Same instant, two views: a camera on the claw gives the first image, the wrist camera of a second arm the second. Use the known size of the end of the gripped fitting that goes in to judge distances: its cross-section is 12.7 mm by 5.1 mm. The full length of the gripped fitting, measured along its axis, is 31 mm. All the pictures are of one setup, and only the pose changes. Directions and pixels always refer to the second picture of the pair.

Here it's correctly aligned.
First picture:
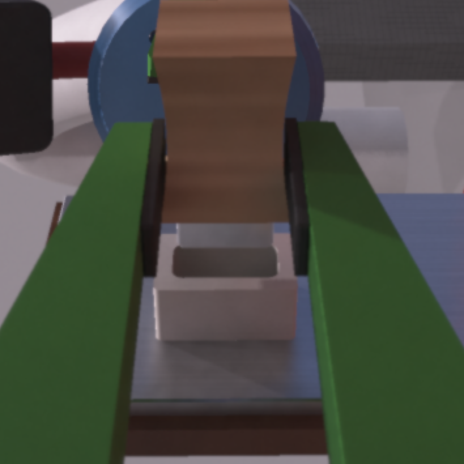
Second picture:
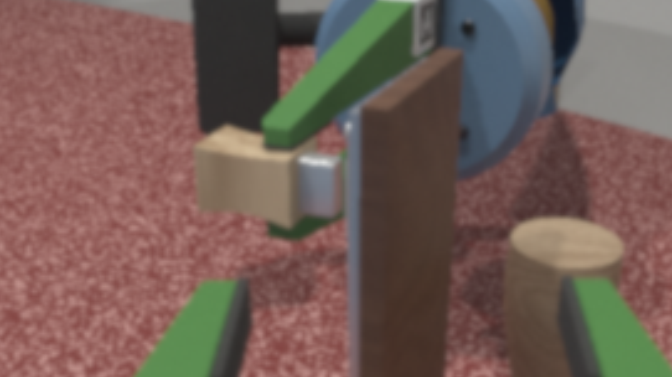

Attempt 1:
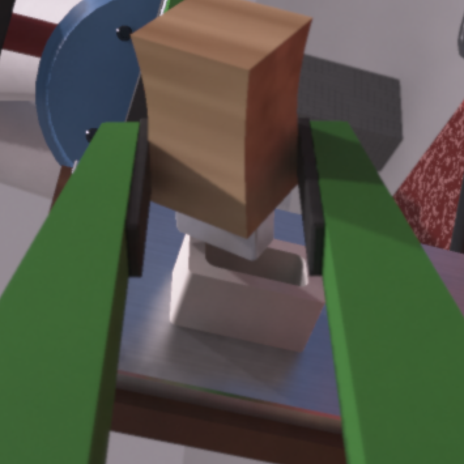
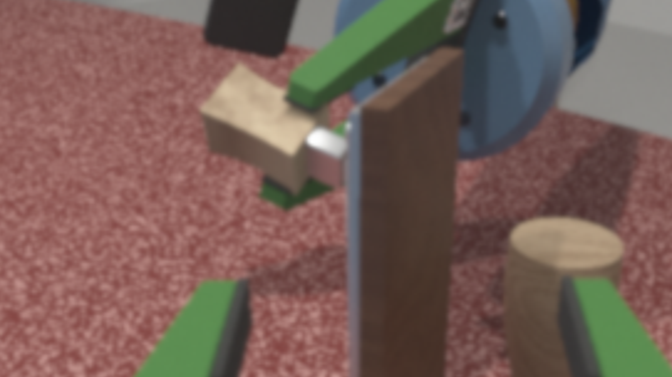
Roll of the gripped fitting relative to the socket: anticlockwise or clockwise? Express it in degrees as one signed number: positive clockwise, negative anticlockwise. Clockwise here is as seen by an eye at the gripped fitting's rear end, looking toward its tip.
+32

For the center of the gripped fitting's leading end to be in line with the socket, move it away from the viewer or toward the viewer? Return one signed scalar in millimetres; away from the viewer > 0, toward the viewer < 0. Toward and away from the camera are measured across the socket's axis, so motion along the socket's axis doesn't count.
+2

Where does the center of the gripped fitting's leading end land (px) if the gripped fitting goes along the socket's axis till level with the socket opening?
(356, 167)

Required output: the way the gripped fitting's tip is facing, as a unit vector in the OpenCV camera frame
[0.88, 0.44, -0.17]

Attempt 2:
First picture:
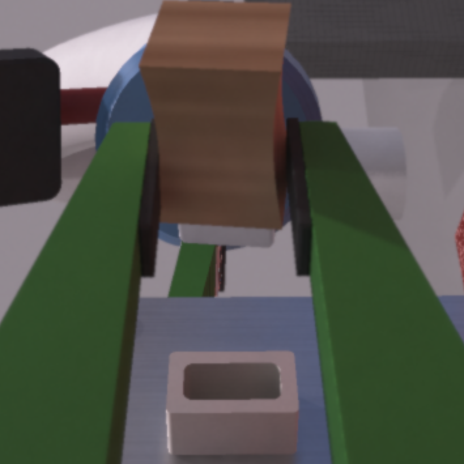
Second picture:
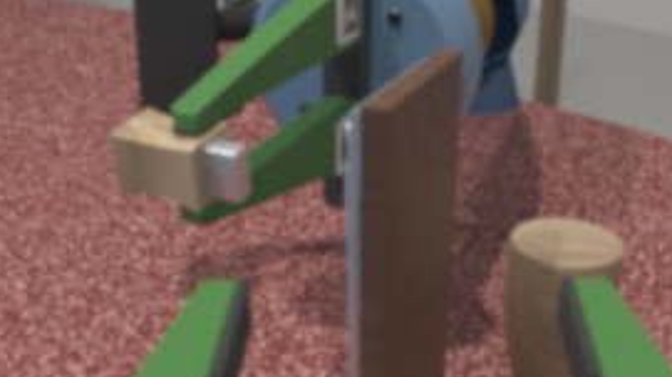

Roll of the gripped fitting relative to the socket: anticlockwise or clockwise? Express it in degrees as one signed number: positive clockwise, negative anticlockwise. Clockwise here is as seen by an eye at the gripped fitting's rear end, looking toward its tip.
+8

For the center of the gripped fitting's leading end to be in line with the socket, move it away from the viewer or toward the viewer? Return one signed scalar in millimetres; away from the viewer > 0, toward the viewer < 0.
+2

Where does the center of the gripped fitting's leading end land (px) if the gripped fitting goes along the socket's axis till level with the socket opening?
(352, 192)

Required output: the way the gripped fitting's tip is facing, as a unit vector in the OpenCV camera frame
[0.92, 0.23, -0.31]

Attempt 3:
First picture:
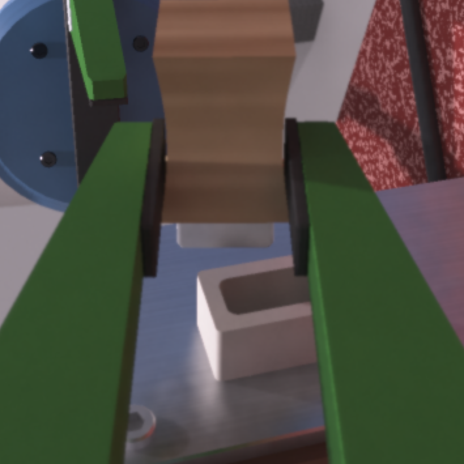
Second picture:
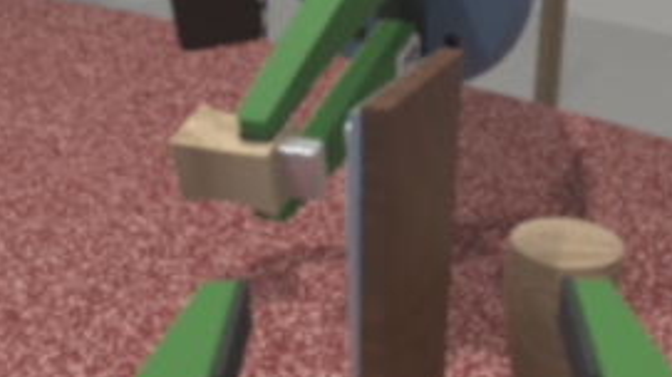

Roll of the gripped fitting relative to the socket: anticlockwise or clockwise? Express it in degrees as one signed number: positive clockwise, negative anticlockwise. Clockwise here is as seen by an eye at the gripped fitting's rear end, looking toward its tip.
+15

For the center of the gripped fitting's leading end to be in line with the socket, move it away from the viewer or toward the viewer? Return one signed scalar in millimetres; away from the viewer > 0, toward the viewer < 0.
+7

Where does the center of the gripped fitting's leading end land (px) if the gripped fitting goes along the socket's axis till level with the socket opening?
(346, 176)

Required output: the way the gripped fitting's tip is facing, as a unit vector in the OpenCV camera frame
[0.95, 0.17, -0.25]

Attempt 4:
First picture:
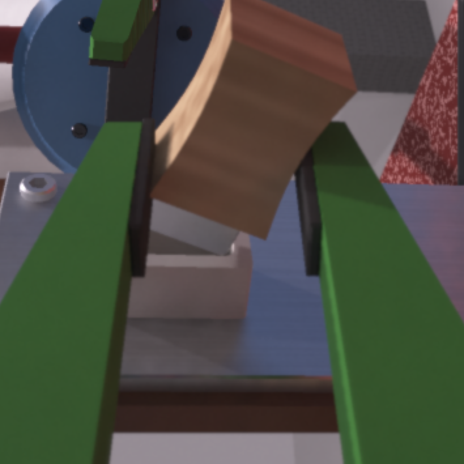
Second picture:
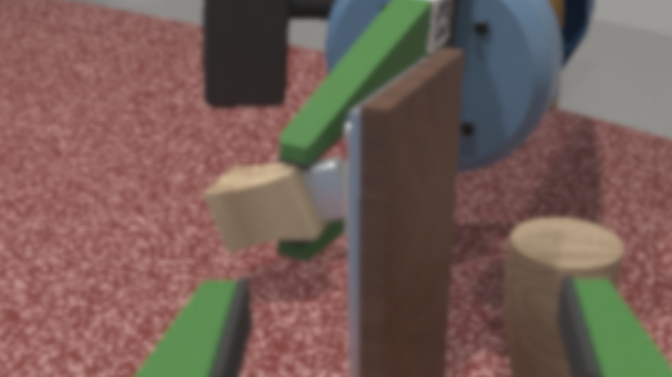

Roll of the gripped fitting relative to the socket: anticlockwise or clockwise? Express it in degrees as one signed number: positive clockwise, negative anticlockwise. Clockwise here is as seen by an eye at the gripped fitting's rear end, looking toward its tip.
+4

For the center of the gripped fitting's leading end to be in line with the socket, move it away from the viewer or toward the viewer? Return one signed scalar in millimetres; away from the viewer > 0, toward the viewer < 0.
-2

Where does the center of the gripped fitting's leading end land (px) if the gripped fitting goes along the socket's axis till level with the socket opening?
(359, 188)

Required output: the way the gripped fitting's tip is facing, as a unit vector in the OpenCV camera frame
[0.90, -0.15, -0.41]
